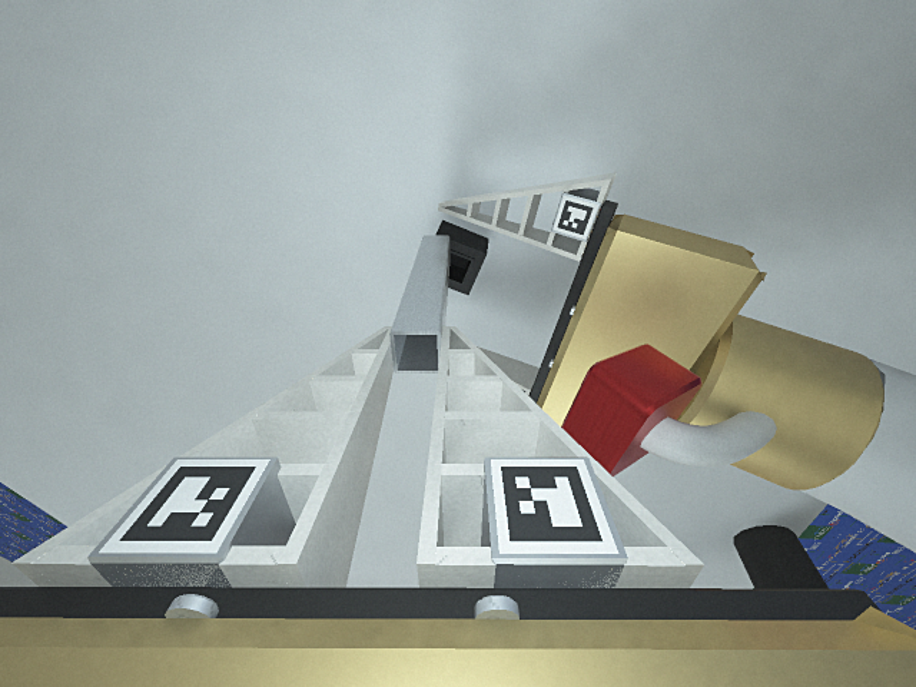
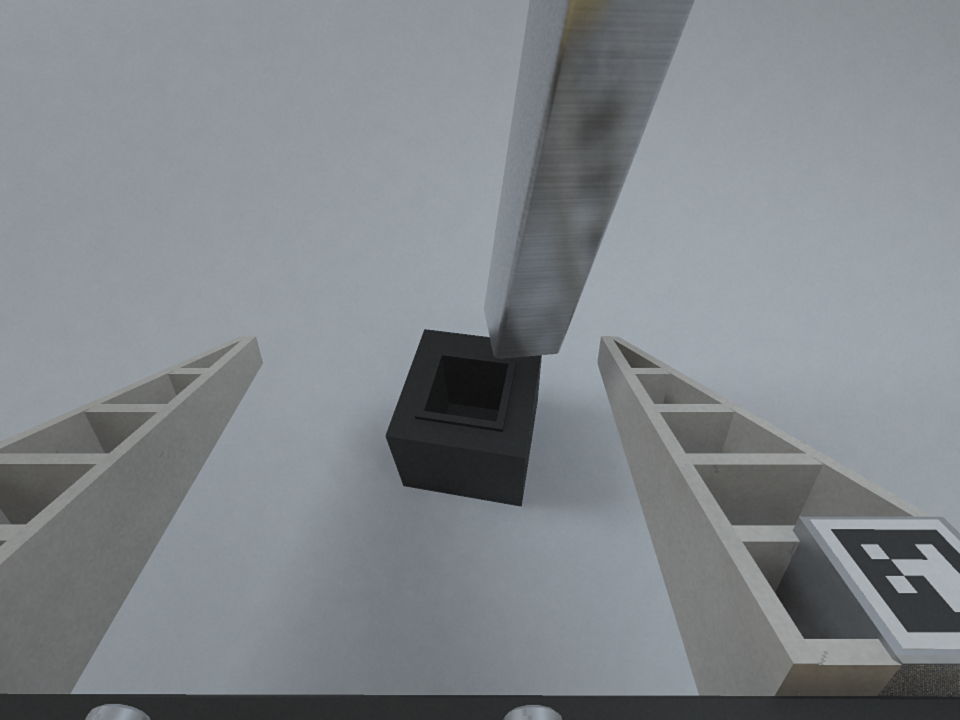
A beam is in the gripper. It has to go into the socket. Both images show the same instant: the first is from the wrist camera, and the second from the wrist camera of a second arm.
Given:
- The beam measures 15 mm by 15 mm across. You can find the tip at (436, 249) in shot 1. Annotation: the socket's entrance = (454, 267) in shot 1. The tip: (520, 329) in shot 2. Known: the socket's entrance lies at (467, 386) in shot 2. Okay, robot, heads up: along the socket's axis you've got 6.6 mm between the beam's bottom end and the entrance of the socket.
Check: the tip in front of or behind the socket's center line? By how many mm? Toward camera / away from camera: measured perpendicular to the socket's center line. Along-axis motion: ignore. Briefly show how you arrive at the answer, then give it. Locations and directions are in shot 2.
Shot 2: tip at (520, 329), socket at (467, 386)
Shot 1: tip at (436, 249), socket at (454, 267)
Let g be the gap along the axis, d the offset away from shot 2's camera, and s the offset to the right in shot 2
s ≈ 12.3 mm
In shot 2 it looks 11.7 mm out along the axis: 0.6 g + 0.8 d - 0.07 s = 11.7
In shot 1 it looks -12.1 mm across the axis (right is positive): -0.99 d - 0.11 s = -12.1
Solving: g = 6.5 mm, d = 10.9 mm
Answer: behind, 10.9 mm

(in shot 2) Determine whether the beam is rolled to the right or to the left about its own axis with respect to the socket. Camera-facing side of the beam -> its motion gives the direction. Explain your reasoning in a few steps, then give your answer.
Across its tip, its midline runs from (488, 331) to (552, 326)
Matched to the socket, that would run from (488, 322) to (553, 336)
So it's rolled about 21° to the right
Answer: right

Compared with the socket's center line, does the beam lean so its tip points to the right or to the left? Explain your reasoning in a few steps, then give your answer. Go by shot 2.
Tip at (520, 329)
50 mm back along its center line: (575, 115)
If it were straight, that would be at (529, 99)
The difference has a component of 43.7 px to the right
At about 6.88 px/mm, that's 43.7 / 6.88 = 6.4 mm
Its rear end leans asin(6.4 / 50) = 7° that way, so its tip points to the left
Answer: left

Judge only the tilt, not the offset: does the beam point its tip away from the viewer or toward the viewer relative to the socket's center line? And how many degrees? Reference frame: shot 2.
away, 5°

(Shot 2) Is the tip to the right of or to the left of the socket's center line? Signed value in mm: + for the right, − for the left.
12.3
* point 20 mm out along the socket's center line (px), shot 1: (449, 283)
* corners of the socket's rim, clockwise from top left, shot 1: (445, 250), (471, 261), (461, 283), (437, 274)
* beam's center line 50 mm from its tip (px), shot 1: (430, 281)
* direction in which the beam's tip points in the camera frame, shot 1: [0.00, -0.51, 0.86]
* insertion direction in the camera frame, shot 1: [0.11, -0.60, 0.79]
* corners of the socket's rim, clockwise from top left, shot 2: (441, 355), (508, 363), (496, 421), (423, 410)
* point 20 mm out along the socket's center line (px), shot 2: (461, 324)
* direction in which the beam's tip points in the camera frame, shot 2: [-0.09, 0.56, 0.82]
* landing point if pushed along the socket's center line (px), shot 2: (520, 348)
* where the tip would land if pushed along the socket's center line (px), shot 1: (438, 244)

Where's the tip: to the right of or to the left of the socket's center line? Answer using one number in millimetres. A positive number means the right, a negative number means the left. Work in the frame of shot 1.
-12.8

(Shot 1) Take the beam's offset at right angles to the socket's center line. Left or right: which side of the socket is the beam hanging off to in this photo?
left
